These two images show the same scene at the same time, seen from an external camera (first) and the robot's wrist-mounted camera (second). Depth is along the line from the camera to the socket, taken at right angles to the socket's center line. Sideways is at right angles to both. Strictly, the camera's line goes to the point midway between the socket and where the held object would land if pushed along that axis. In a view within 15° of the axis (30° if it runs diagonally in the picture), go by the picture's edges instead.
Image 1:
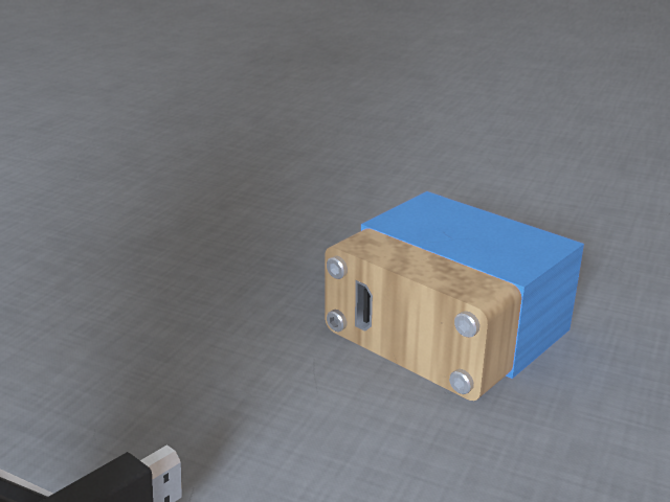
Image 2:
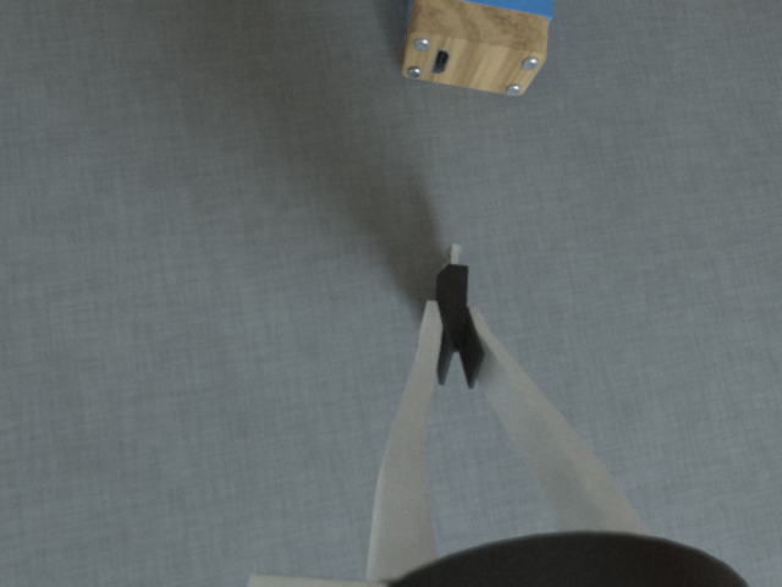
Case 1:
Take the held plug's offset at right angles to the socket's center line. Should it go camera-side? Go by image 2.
Yes.

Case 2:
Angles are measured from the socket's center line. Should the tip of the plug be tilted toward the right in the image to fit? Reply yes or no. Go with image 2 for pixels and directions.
yes

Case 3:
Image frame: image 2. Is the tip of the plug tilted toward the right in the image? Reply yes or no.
no

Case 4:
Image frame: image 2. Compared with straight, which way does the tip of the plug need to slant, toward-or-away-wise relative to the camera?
Toward the camera

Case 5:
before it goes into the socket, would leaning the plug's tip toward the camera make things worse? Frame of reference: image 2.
no

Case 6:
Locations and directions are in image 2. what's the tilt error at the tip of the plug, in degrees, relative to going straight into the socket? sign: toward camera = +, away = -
-3.4°

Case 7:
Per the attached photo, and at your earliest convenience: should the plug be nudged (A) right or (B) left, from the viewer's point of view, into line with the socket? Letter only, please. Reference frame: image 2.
B
